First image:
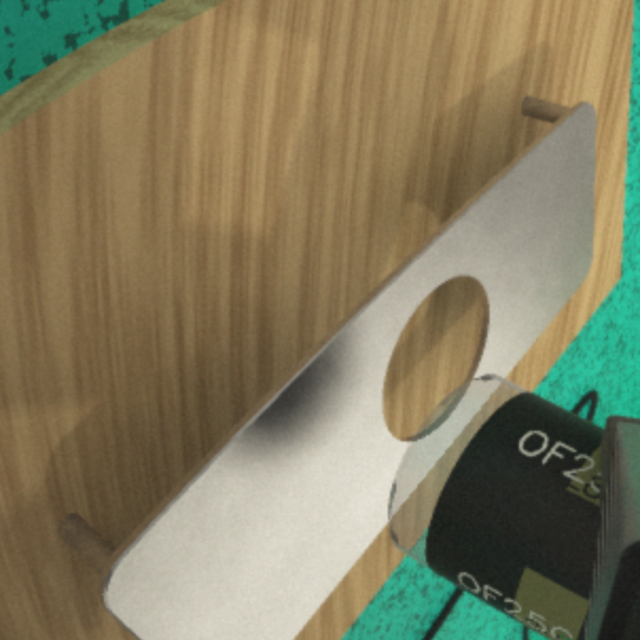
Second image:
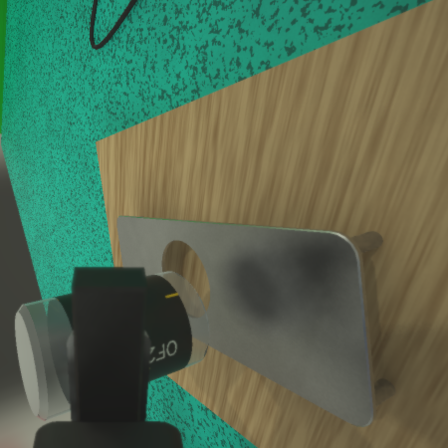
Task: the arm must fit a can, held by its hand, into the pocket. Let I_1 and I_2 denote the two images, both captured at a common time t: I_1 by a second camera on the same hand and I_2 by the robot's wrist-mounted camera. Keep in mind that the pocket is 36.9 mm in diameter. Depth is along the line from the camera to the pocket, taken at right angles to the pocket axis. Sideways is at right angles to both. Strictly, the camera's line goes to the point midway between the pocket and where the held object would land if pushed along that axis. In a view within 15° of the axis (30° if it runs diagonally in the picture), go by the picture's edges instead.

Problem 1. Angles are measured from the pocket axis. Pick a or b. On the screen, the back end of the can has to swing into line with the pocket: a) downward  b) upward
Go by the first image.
b
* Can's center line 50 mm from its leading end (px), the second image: (59, 351)
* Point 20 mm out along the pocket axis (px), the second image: (147, 289)
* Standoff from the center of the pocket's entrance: 18 mm
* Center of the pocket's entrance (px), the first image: (439, 360)

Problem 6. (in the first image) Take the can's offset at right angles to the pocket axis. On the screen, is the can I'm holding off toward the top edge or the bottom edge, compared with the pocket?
bottom

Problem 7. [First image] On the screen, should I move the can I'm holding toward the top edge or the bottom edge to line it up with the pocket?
top
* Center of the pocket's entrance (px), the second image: (183, 278)

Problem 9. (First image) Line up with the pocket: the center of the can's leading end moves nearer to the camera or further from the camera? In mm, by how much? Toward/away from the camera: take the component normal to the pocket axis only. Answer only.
Further, 16 mm

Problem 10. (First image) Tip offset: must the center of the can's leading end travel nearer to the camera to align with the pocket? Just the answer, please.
No
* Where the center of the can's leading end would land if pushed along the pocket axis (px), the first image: (365, 418)
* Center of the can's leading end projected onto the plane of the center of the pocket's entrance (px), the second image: (218, 302)
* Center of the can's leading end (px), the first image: (444, 459)
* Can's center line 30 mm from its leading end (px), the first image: (592, 541)
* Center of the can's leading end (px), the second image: (182, 315)

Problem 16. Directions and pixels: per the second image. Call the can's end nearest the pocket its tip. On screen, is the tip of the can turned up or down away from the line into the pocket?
down

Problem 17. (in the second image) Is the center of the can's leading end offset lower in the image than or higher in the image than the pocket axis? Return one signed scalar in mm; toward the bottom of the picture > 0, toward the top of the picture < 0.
14
